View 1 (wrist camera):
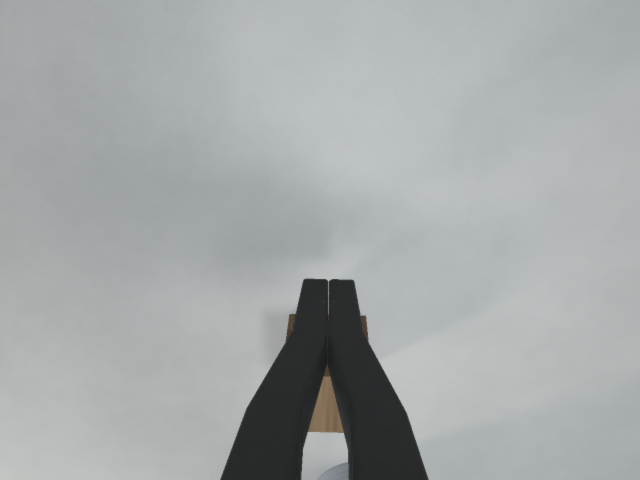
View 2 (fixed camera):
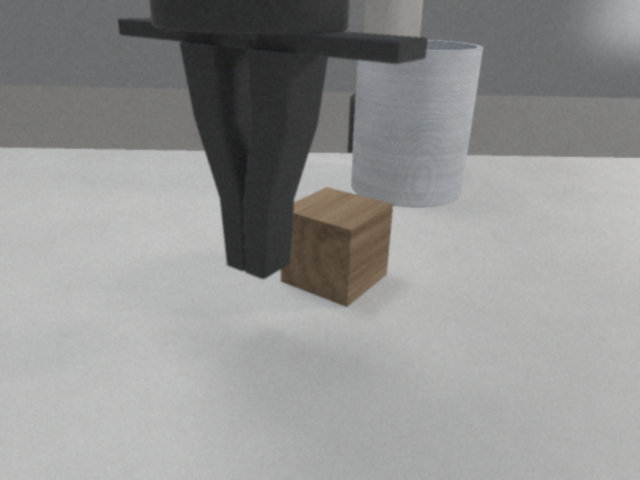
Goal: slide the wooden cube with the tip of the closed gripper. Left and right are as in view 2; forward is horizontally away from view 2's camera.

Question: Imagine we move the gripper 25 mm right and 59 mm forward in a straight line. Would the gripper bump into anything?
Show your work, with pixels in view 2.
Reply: Path of the gripper's tip: (258, 263) to (319, 210)
Height above the table: 33 mm to 33 mm
After 31 mm, a finger hits the wooden cube at (305, 215).
Answer: Yes.
